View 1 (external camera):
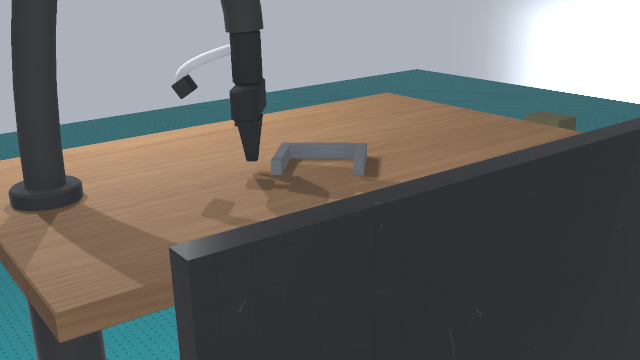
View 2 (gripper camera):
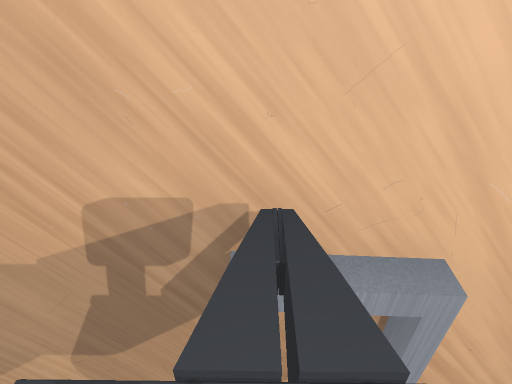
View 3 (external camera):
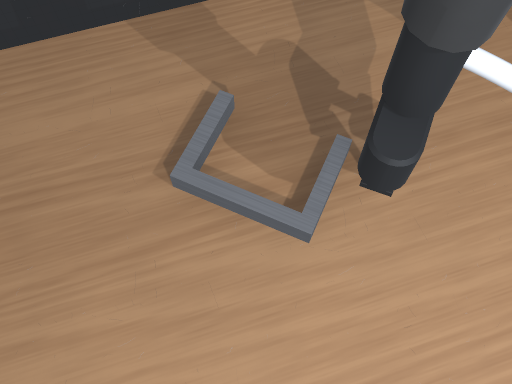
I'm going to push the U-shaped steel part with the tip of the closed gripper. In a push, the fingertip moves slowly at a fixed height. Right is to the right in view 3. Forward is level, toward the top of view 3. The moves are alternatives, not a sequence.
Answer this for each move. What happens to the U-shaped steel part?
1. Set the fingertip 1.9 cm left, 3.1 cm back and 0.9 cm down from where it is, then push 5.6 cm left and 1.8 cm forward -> It slides along with almost no turn.
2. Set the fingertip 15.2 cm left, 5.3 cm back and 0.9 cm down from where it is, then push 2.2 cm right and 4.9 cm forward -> It slides, and turns clockwise by about 10° (seen from above).
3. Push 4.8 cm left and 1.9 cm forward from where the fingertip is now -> It slides, and turns counterclockwise by about 10° (seen from above).
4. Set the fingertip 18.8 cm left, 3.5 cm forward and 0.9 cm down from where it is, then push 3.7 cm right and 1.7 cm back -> It slides along with almost no turn.
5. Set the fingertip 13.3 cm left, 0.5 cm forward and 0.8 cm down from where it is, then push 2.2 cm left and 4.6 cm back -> It slides, and turns counterclockwise by about 15° (seen from above).
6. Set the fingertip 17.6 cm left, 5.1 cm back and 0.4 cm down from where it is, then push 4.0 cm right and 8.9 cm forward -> It slides, and turns clockwise by about 35° (seen from above).
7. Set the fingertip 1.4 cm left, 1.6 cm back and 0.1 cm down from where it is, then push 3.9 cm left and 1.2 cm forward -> It slides along with almost no turn.
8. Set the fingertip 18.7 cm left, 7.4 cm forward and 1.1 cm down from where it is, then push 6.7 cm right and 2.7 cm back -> It slides, and turns clockwise by about 10° (seen from above).
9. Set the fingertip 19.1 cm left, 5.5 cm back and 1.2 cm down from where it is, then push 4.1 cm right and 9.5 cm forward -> It slides, and turns clockwise by about 30° (seen from above).
